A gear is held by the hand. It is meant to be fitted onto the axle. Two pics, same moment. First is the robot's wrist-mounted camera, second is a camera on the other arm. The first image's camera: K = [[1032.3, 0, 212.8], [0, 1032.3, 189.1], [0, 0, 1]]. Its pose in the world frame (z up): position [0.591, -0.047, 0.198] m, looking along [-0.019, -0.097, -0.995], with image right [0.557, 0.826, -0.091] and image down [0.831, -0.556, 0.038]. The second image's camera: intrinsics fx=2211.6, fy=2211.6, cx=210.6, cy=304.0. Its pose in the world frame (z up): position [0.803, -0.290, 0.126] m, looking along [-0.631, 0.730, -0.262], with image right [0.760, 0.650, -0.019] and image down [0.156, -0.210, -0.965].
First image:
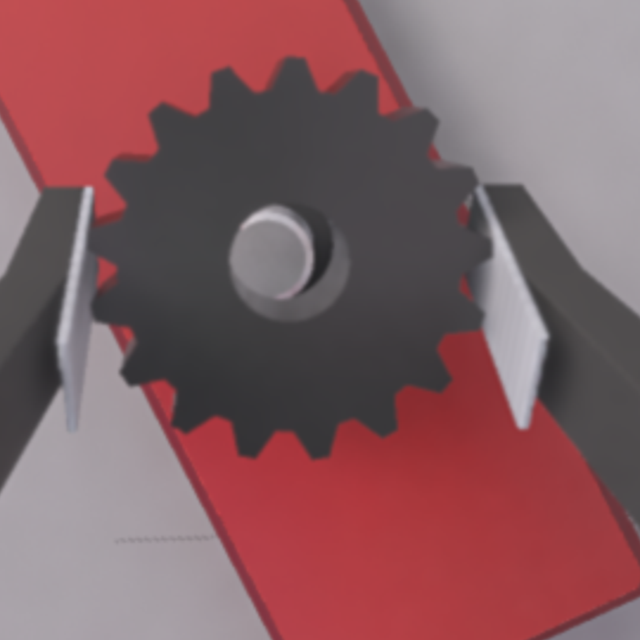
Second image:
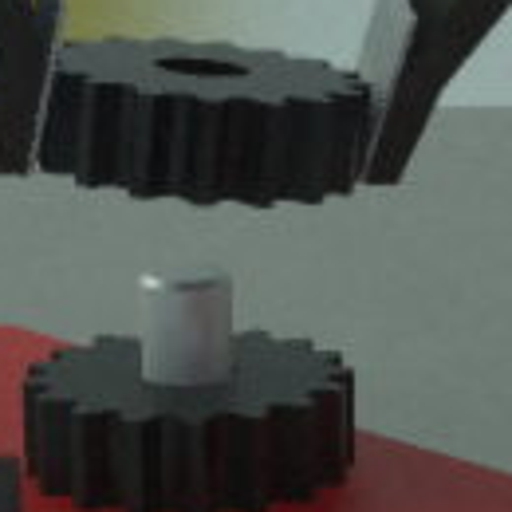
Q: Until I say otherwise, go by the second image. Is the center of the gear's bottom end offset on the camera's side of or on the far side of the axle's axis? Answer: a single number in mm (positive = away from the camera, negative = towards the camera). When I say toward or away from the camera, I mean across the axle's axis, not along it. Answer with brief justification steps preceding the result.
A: Leading end at [193, 166], axle at [185, 272]
Gap along the axis ≈ 14.6 mm
Pushed straight on, it lands at [195, 265]
Its miss has a component of 6.4 px away from the camera
Scale that way ≈ 1.71 px/mm
Offset = 6.4 / 1.71 = 3.7 mm
Final answer: 3.7

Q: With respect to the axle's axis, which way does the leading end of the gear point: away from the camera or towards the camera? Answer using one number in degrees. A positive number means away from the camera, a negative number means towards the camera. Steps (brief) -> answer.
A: If it were straight, the gear would be seen about 78° from end-on
It's seen about 77° from end-on
Its back end leans 78 - 77 = 1° towards the camera, so its leading end points away from the camera
Final answer: 1

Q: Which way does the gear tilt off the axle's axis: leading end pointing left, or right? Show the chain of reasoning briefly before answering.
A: Leading end at [193, 166]
10 mm back along its center line: [199, 97]
If it were straight, that would be at [191, 96]
The difference has a component of 7.7 px right
At about 7.07 px/mm, that's 7.7 / 7.07 = 1.1 mm
Its back end leans asin(1.1 / 10) = 6° that way, so its leading end points left
Final answer: left
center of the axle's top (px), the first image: [266, 258]
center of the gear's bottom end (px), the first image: [280, 245]
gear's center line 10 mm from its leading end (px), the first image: [286, 257]
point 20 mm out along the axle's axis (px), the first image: [260, 275]
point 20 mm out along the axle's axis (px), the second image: [182, 134]
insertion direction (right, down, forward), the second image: [0.02, 0.97, 0.26]
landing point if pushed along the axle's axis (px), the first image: [283, 236]
